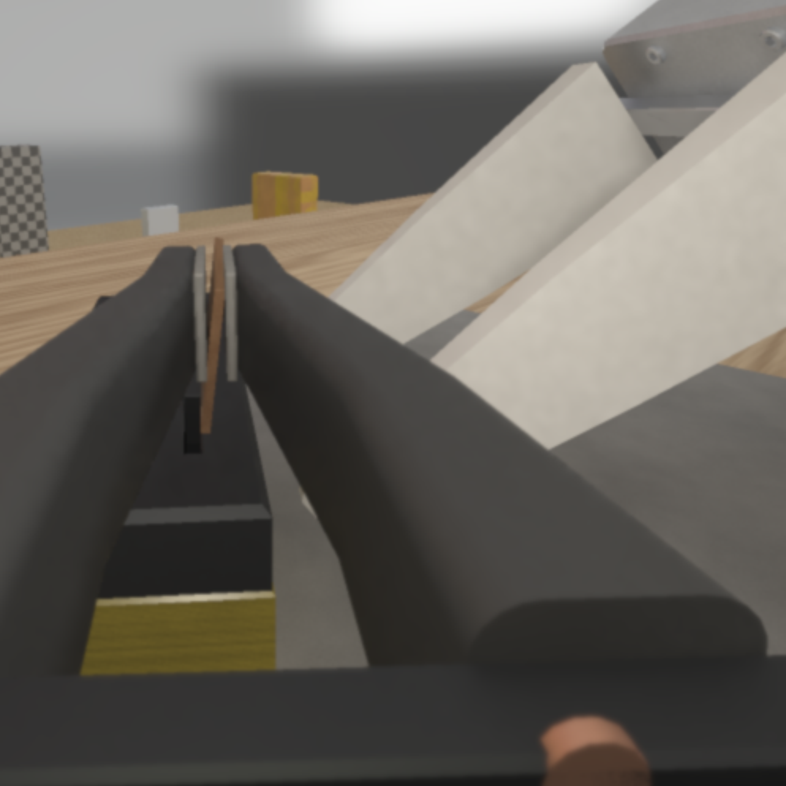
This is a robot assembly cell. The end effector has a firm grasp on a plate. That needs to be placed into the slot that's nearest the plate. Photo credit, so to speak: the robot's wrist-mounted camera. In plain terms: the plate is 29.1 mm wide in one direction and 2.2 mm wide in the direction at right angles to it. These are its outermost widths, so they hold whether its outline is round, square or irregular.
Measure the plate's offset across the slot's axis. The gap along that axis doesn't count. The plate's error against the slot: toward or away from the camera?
Toward
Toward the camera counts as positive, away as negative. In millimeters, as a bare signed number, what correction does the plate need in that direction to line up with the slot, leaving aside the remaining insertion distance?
-1.5
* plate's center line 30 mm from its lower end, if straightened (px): x=202, y=277
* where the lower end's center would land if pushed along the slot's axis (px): x=206, y=423
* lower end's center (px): x=205, y=395
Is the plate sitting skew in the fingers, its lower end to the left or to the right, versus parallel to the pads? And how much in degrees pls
left, 6.4 deg
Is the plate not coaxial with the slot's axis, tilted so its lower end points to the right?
no
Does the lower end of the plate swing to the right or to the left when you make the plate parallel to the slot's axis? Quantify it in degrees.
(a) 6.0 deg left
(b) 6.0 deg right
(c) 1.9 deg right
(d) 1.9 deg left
b
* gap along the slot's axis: 7.5 mm
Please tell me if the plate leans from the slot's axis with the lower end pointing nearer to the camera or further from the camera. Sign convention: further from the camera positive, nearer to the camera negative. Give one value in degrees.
11.4
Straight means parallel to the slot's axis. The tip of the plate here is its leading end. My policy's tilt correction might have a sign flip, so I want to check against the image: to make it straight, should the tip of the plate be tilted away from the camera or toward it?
The tip should be tilted toward the camera.
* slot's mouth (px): x=192, y=421
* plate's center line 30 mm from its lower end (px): x=216, y=286
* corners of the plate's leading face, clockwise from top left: x=202, y=362, x=210, y=363, x=209, y=434, x=200, y=433
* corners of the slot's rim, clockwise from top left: x=184, y=395, x=199, y=394, x=201, y=452, x=183, y=453
